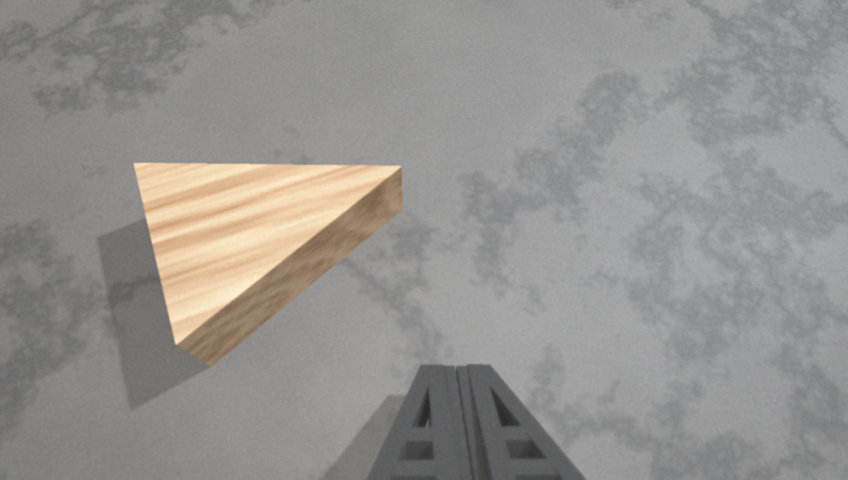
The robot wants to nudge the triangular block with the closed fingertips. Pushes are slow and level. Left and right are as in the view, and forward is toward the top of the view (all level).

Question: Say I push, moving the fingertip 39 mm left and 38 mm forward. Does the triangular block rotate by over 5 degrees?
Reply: Yes.

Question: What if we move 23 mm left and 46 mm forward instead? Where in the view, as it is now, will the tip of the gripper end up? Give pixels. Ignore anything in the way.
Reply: (353, 179)

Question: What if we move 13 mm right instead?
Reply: (519, 378)
